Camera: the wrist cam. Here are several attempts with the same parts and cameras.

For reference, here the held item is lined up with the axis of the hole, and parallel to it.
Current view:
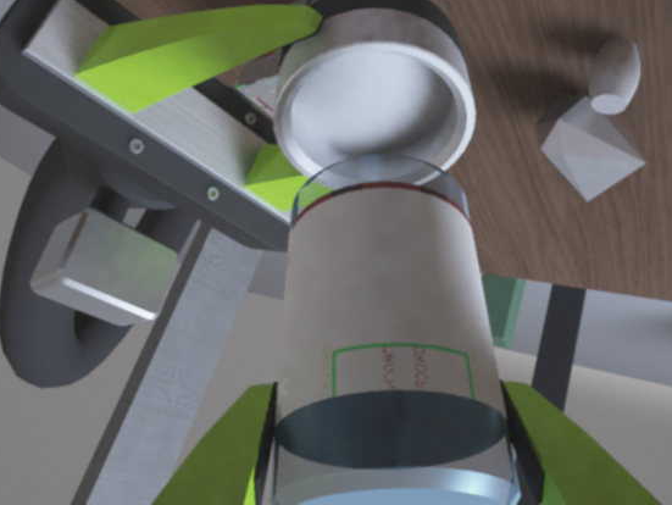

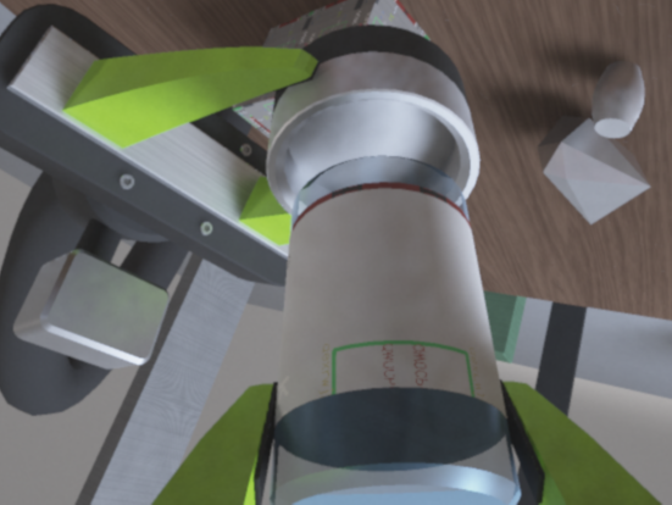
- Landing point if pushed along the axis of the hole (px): x=376, y=172

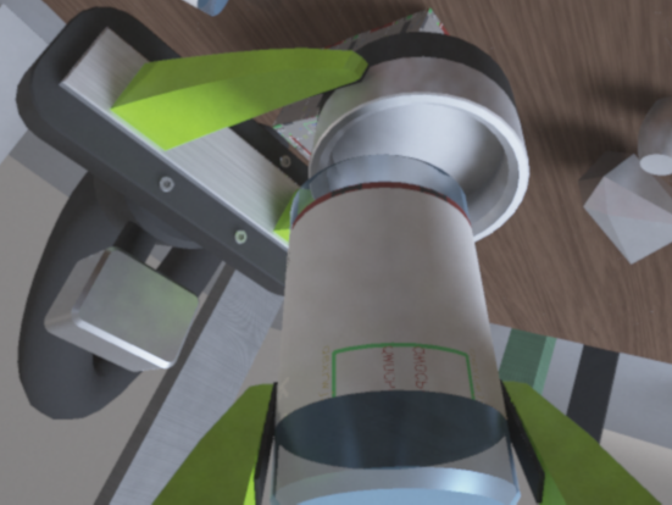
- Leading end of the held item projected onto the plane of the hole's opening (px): x=379, y=182

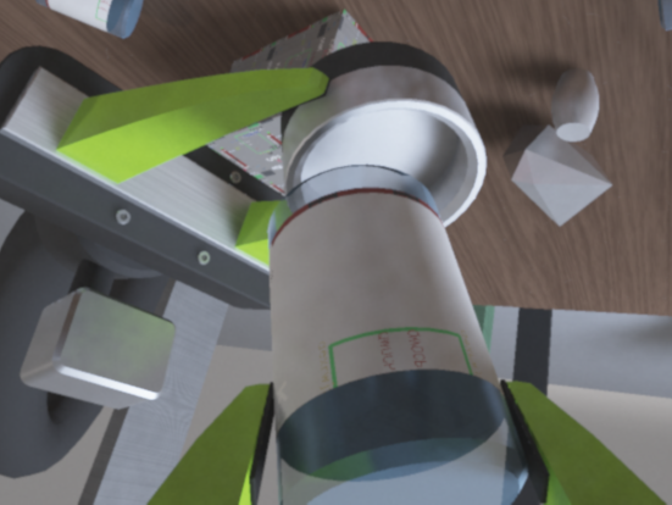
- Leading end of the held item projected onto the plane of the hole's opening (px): x=345, y=182

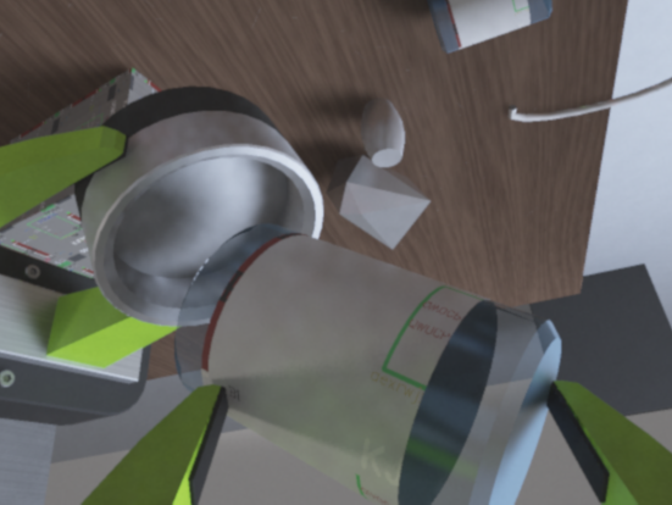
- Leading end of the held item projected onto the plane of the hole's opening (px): x=221, y=269
